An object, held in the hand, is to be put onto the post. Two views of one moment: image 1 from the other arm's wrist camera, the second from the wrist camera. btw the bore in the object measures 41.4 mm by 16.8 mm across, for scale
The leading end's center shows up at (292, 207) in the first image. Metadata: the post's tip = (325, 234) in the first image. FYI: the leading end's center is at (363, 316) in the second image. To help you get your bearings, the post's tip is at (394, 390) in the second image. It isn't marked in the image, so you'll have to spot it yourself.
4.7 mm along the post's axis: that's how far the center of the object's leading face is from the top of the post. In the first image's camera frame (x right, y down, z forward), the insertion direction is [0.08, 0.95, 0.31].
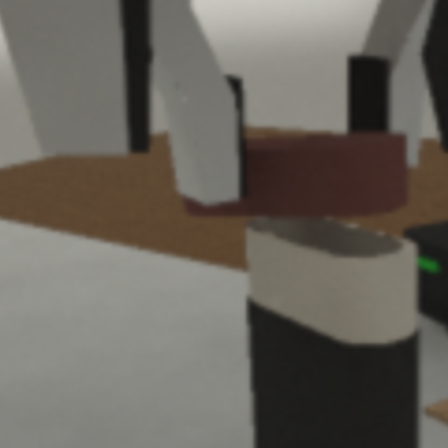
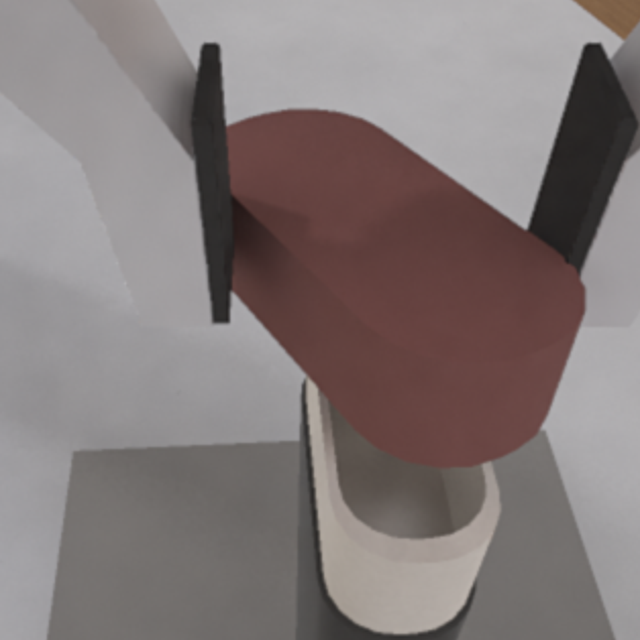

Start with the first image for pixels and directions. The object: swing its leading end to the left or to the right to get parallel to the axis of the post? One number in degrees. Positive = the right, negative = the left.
-2

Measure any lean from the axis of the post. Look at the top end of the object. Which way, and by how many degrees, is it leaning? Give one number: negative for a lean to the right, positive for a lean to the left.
+2°

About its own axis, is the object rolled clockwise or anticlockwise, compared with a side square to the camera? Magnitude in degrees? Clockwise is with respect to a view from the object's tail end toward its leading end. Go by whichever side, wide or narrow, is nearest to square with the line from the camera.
28° clockwise

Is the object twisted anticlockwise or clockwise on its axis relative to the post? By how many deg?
27° anticlockwise

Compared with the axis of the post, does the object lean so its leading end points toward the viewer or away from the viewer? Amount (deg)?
4° toward

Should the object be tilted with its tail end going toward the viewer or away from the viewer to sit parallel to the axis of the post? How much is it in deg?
4° toward

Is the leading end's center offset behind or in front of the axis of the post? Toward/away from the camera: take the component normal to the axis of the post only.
behind

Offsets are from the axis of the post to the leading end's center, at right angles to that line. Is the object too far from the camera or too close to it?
Too far from the camera, by 3.4 mm.

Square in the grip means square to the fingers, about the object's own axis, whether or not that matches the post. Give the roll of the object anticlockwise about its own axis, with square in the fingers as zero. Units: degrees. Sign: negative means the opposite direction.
31

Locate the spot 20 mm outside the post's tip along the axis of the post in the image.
(322, 127)

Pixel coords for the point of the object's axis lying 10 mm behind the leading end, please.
(288, 154)

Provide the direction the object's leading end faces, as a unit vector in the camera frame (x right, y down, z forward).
[0.10, 0.96, 0.24]

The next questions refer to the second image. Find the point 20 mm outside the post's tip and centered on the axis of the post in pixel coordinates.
(420, 232)

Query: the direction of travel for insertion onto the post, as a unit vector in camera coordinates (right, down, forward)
[0.00, 0.61, 0.79]

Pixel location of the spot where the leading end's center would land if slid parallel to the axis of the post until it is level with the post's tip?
(360, 348)

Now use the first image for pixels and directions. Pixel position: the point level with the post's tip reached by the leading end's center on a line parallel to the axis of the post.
(293, 231)
